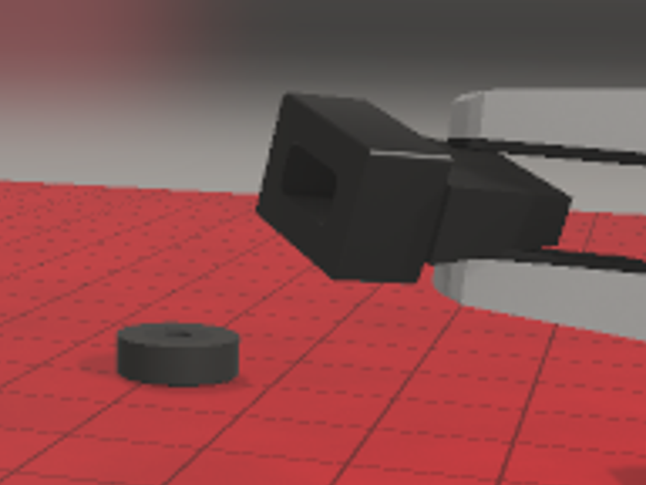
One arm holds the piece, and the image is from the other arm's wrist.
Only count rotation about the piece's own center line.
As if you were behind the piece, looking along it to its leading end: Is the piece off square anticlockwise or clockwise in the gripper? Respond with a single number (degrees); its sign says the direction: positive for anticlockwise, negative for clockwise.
+17

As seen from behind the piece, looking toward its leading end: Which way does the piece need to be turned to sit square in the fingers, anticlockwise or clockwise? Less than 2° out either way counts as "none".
clockwise

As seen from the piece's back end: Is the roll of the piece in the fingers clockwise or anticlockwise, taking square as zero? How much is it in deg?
17° anticlockwise
